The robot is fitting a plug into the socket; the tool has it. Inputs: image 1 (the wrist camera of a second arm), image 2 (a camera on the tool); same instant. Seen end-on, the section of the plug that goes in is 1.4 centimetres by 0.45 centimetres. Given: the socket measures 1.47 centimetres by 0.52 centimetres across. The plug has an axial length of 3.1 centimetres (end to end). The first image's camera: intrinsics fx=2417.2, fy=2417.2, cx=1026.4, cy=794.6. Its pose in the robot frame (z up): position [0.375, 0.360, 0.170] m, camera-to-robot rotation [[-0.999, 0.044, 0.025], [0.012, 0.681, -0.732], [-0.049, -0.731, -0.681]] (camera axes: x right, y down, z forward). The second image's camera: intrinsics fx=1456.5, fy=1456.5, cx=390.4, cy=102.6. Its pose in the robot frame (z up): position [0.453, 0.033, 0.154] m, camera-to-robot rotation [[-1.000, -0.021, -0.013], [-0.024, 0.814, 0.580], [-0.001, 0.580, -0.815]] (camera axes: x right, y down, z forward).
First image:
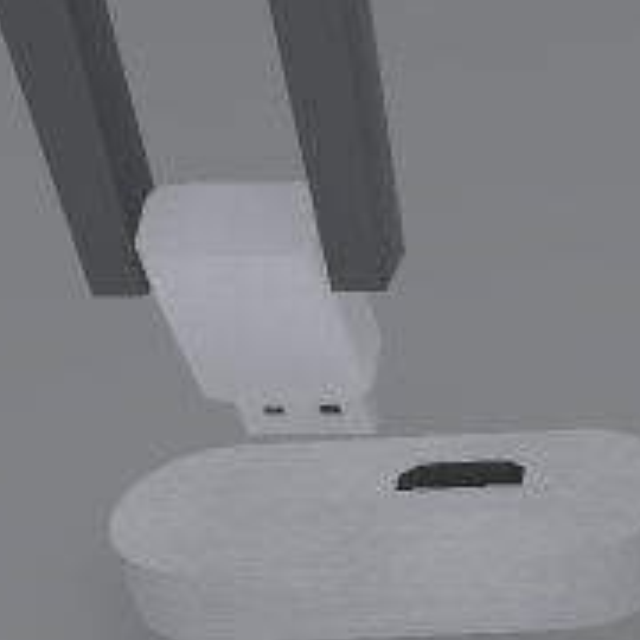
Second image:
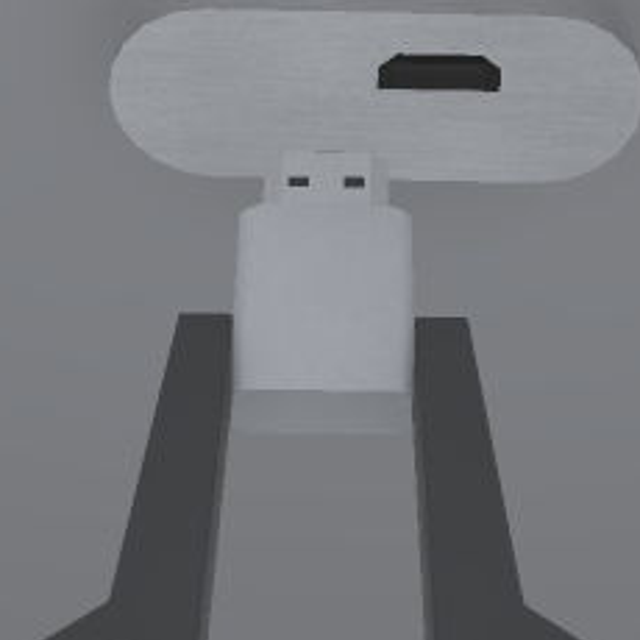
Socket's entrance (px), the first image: [461, 474]
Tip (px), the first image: [316, 419]
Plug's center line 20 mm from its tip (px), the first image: [263, 295]
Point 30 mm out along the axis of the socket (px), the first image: [403, 244]
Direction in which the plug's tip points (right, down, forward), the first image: [0.02, 0.51, 0.86]
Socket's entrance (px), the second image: [439, 72]
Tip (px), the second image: [326, 162]
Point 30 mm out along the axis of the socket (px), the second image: [447, 237]
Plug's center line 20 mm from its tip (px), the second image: [323, 316]
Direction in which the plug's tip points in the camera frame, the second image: [-0.01, -0.79, 0.61]
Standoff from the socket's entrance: 11.7 mm
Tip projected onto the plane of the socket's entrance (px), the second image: [330, 103]
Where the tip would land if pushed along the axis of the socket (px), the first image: [341, 504]
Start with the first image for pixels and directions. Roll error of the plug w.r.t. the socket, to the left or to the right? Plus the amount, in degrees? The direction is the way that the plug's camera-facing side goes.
1° left
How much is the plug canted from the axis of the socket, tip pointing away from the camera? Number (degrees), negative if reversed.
+16
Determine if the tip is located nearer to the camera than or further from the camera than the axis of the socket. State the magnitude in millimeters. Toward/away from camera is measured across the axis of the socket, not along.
0.4 mm nearer
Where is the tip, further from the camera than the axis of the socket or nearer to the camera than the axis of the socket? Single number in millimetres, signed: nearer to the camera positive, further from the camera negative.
+0.4
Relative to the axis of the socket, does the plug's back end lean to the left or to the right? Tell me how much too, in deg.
4° left
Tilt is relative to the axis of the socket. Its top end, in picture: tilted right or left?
left
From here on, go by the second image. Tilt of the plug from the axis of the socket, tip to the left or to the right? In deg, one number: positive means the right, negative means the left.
-1
